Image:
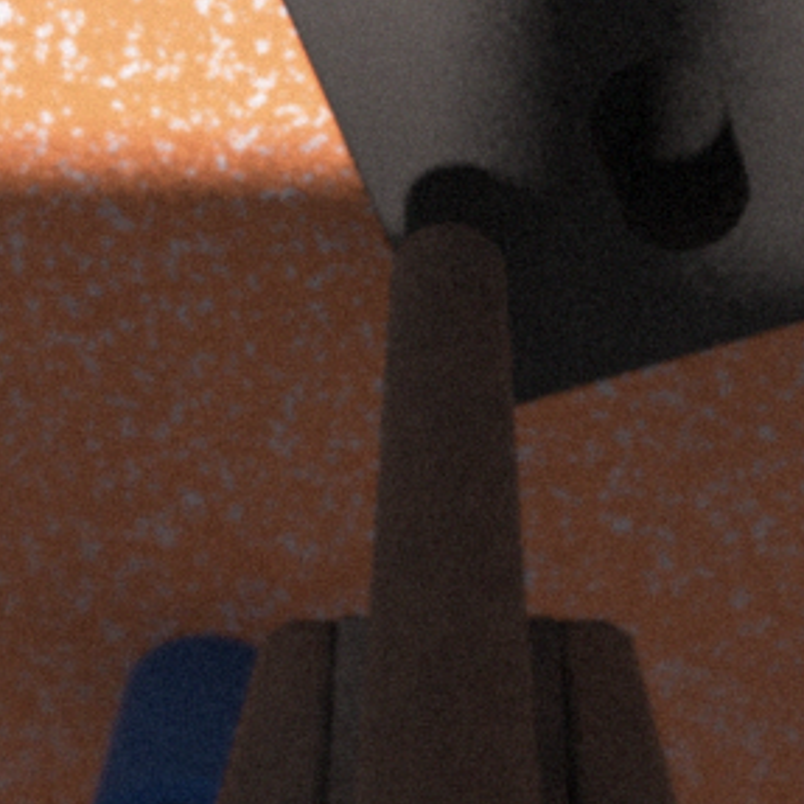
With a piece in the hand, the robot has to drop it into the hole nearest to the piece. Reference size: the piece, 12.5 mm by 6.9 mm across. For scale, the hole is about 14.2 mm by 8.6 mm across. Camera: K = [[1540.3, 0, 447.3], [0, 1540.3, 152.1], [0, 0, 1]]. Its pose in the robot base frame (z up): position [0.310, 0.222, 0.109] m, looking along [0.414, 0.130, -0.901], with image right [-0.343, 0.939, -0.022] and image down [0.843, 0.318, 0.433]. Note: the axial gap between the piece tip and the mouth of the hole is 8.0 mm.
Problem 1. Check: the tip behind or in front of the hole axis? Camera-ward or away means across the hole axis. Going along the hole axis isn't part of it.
Behind
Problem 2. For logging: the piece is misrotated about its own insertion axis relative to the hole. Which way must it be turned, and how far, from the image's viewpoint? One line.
counterclockwise 20 degrees
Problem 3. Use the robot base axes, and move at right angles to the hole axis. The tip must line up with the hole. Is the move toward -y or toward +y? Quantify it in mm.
+y, 11 mm
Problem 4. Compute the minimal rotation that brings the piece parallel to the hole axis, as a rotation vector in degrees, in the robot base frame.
[1, 0, 0]
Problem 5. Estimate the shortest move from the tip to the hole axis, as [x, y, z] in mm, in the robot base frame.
[-10.9, 11.0, 0.0]
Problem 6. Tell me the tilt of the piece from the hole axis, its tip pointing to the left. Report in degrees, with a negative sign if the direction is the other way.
1
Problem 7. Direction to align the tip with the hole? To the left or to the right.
Right
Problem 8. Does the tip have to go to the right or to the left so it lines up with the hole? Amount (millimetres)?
Right, 15 mm
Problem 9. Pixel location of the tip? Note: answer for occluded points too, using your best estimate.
(447, 306)
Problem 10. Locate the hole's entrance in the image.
(670, 157)
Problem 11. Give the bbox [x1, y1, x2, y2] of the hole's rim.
[590, 58, 749, 250]
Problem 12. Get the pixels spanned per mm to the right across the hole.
15.7
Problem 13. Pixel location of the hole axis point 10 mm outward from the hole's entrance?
(689, 232)
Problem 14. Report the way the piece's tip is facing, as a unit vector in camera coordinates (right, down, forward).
[0.00, -0.44, 0.90]
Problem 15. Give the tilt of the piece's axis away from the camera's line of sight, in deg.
32°
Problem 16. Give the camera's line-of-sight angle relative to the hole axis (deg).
27°
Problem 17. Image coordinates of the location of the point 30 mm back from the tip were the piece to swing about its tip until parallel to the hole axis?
(432, 663)
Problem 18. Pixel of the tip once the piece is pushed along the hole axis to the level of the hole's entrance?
(450, 243)
